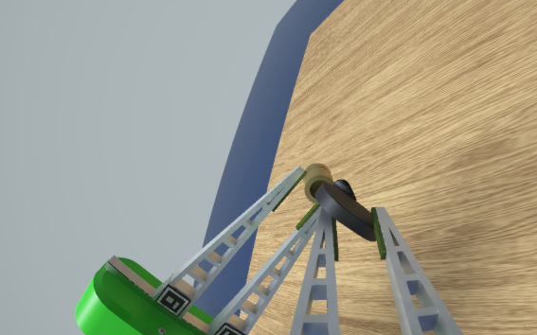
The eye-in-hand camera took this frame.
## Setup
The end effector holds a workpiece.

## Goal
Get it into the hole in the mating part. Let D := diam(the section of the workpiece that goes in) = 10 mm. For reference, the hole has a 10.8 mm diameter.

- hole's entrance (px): (320, 189)
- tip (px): (340, 187)
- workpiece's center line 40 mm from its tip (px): (354, 221)
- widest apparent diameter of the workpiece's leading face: 18 px
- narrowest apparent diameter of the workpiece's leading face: 17 px
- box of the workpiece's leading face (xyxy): [331, 178, 349, 196]
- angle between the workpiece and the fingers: 11°
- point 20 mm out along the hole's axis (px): (323, 205)
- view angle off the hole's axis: 21°
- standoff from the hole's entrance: 0.01 cm
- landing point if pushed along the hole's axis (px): (340, 187)
